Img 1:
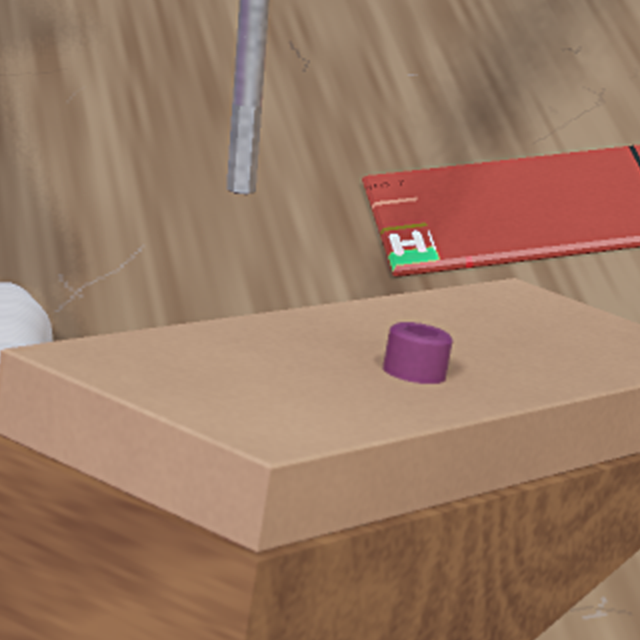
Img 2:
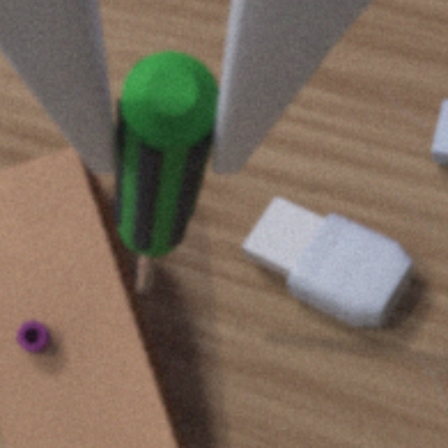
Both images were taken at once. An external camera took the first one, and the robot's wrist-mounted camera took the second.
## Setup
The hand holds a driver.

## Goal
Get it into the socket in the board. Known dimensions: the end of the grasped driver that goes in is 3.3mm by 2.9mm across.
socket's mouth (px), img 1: (422,331)
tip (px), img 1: (241,192)
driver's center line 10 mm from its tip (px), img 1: (247,104)
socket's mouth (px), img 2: (32,335)
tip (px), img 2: (143,287)
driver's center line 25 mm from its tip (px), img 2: (146,266)
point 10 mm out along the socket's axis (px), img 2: (25,331)
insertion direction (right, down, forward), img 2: [0.06, 0.13, 0.99]
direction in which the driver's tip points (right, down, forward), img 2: [-0.04, 0.17, 0.99]
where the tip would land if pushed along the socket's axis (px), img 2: (146,292)
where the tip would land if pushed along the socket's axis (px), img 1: (230,259)
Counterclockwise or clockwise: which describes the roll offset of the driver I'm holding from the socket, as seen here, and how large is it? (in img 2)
Clockwise, 19°.
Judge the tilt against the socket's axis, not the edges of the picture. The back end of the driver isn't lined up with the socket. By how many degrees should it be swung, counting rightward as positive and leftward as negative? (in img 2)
-5°
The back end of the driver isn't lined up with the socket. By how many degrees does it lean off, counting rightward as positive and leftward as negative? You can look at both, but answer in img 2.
+5°
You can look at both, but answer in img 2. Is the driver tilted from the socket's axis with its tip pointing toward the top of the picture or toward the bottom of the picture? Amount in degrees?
2° down
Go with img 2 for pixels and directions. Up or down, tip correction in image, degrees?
Up 2°
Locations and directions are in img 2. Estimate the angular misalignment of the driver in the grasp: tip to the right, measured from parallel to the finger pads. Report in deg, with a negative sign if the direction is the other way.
-2
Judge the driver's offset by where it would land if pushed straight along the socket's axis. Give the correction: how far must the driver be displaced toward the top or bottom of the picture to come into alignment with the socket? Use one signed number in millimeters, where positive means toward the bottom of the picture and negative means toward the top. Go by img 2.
+9.8 mm
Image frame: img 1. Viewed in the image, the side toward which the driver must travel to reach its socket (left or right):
Right
